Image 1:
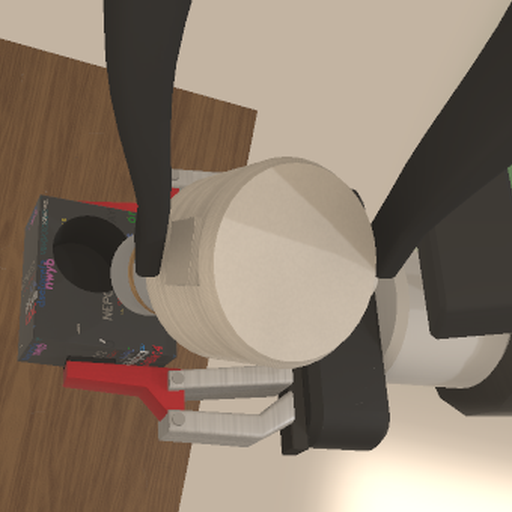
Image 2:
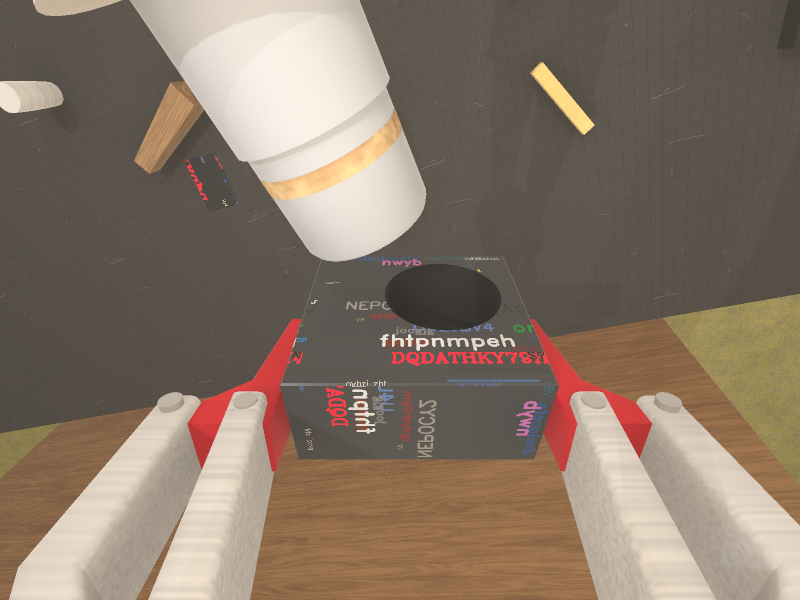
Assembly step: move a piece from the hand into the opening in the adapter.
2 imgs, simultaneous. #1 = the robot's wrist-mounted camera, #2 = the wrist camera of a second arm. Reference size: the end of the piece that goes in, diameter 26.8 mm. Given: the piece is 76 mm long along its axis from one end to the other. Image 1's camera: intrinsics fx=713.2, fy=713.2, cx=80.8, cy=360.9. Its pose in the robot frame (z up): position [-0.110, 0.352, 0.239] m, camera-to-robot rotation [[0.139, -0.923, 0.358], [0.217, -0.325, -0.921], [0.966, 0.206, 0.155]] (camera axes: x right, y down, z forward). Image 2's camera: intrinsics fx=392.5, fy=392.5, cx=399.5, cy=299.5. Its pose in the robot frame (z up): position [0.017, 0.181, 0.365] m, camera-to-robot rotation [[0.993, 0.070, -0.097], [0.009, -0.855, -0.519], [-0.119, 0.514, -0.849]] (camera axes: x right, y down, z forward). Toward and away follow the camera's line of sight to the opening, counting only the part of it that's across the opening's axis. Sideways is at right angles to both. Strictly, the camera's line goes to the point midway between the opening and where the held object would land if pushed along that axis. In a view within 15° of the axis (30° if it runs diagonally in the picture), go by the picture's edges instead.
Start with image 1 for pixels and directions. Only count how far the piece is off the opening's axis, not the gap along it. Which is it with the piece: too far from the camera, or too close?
Too close to the camera, 9.5 mm.

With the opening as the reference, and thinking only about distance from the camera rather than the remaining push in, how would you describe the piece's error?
Closer to the camera than the target

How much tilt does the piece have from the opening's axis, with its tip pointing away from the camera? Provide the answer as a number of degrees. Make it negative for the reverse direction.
16

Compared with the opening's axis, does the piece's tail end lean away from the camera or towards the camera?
towards

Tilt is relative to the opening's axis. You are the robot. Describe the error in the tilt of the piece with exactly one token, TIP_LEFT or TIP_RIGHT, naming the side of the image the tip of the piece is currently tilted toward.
TIP_LEFT

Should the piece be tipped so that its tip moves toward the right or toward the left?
Its tip should move toward the right.
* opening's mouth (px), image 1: (93, 253)
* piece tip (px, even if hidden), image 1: (147, 273)
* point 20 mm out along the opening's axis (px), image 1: (112, 226)
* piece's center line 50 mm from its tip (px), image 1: (233, 267)
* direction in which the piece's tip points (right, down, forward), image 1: [-0.36, -0.08, 0.93]
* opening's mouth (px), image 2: (442, 293)
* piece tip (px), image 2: (366, 219)
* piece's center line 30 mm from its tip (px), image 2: (285, 65)
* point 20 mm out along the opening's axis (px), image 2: (447, 223)
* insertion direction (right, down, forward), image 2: [0.00, 0.81, 0.58]
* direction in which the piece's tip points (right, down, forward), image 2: [0.38, 0.68, 0.62]
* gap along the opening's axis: 25.4 mm
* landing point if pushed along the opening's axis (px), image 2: (372, 317)
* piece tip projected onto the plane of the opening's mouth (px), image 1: (120, 303)

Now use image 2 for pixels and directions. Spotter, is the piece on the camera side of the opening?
Yes
